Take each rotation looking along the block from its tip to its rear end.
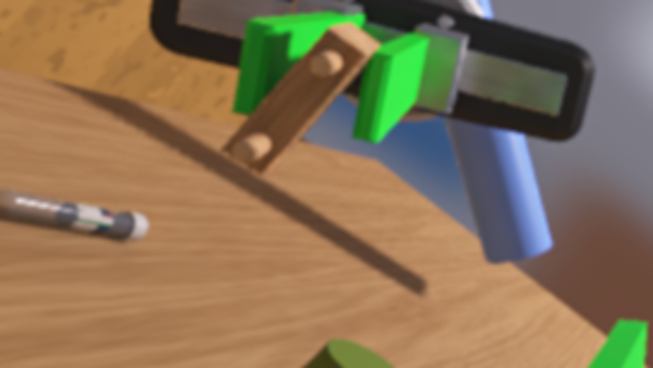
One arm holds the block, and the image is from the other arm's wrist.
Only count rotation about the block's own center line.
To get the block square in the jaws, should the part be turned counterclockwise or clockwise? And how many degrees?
Counterclockwise, 26°
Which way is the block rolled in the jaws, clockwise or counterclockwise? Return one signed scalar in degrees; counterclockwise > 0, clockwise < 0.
-26
